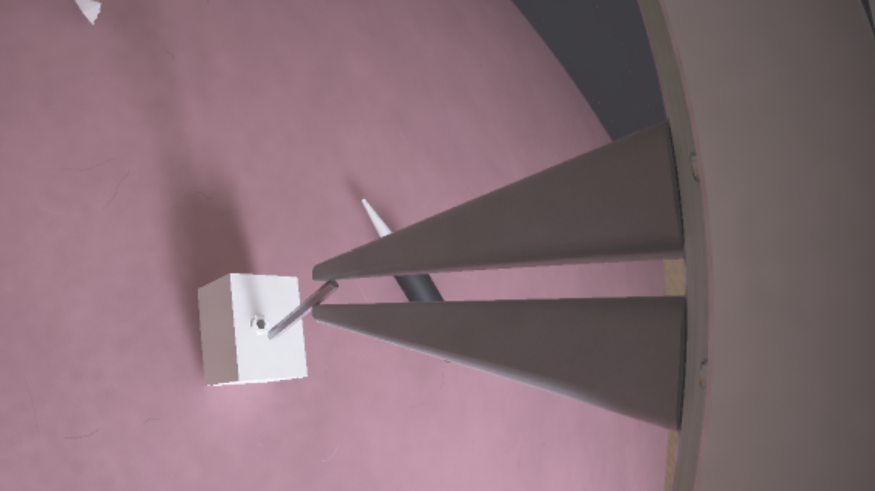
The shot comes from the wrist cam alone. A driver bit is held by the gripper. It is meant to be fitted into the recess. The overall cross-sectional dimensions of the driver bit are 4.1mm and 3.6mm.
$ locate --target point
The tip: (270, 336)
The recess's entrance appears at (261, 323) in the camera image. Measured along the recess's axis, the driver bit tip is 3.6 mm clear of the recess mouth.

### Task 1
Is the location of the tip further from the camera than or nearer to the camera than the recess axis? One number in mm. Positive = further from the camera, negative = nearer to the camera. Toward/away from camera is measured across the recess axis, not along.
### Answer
0.1
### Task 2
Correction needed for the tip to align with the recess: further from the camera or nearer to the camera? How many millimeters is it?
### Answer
Nearer, 0.1 mm
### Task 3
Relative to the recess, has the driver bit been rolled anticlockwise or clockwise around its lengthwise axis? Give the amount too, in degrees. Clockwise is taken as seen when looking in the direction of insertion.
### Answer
Hard to tell from this view: probably between 26° clockwise and 15° anticlockwise. I'd look again from closer, or from another side.
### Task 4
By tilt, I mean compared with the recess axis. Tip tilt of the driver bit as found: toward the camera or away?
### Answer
As found, the tip is tilted 5° toward the camera.
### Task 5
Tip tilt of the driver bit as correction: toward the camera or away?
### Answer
As correction, the tip should be tilted 5° away from the camera.
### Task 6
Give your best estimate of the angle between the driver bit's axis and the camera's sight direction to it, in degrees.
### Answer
43°
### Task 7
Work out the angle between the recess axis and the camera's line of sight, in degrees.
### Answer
35°
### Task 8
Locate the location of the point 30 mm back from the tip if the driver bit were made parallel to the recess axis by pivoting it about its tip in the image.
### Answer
(322, 322)
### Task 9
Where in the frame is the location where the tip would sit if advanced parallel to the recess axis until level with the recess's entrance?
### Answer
(265, 337)
